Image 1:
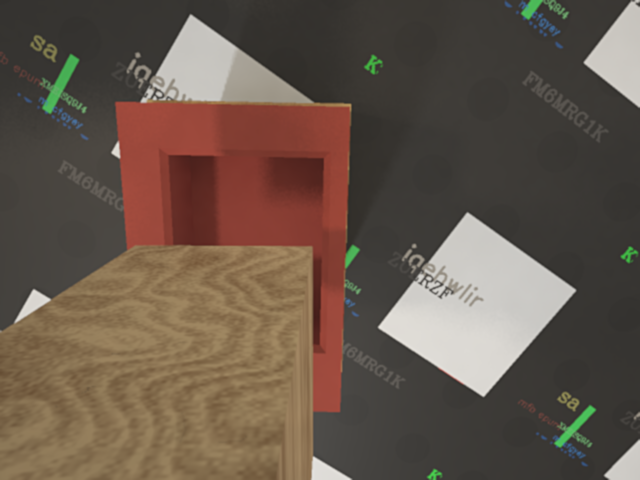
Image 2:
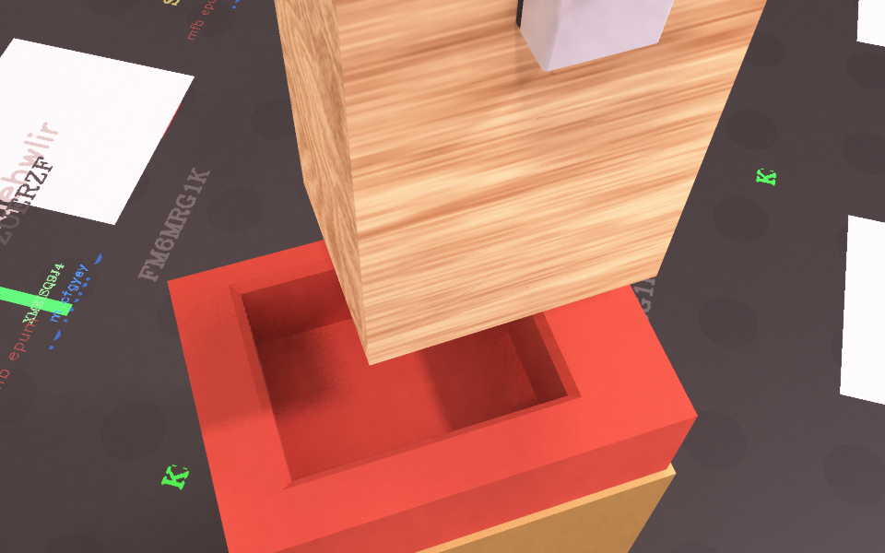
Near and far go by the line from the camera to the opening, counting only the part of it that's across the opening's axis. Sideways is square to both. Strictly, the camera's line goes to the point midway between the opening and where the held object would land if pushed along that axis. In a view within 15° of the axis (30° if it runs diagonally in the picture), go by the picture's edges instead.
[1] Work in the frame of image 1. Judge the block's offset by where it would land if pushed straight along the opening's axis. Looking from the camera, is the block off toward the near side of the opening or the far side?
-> Far side
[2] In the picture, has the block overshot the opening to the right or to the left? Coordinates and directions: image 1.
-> It has overshot to the right.
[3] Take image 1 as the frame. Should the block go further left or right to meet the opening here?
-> left
